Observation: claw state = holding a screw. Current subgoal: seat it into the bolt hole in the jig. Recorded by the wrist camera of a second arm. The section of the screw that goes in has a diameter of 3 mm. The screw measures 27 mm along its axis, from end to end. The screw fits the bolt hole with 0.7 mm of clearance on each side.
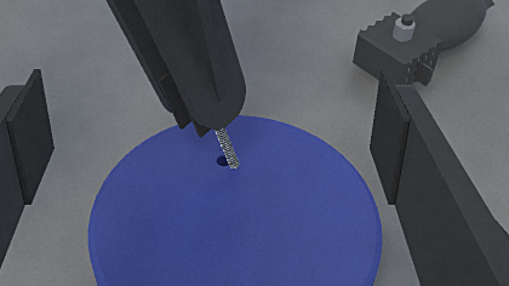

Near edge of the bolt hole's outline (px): (223, 166)
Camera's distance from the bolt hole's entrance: 18.9 cm
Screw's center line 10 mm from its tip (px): (224, 140)
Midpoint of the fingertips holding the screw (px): (212, 114)
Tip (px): (234, 165)
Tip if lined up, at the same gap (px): (223, 157)
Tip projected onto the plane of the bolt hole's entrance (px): (234, 168)
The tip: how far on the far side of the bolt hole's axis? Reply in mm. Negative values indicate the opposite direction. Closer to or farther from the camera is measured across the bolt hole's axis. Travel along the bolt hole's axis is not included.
-3
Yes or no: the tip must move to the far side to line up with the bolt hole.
Yes
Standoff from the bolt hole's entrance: 2 mm
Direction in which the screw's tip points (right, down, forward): [0.30, 0.76, 0.57]
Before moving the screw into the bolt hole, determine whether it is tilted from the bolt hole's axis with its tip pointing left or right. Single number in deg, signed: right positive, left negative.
18
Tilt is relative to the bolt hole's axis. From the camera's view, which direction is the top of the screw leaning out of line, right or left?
Left
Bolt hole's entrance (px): (223, 160)
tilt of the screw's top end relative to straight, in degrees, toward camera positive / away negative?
-8°
